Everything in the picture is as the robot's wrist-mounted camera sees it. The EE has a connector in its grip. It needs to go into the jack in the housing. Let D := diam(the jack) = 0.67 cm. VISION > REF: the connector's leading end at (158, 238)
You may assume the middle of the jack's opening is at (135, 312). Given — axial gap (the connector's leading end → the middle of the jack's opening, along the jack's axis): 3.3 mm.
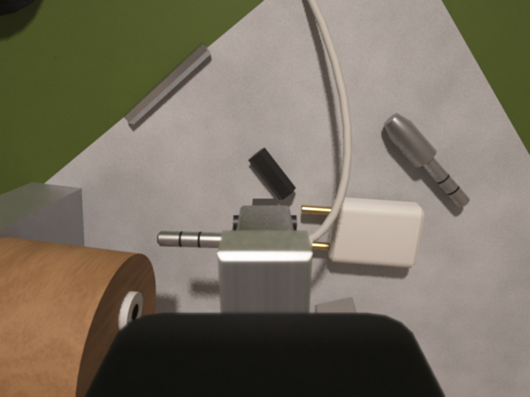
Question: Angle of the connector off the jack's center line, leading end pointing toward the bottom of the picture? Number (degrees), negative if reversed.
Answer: 5
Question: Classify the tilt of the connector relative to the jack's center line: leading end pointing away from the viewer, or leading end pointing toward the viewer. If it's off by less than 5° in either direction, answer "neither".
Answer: neither
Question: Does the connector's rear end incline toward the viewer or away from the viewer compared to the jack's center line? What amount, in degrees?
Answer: toward, 2°
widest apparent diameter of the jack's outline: 18 px
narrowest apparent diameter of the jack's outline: 6 px
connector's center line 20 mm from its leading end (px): (207, 239)
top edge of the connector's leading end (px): (159, 232)
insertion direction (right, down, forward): [-0.99, -0.12, 0.05]
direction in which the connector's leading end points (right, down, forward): [-1.00, -0.02, 0.07]
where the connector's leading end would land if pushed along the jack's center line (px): (150, 237)
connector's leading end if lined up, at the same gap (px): (143, 313)
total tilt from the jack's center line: 6°
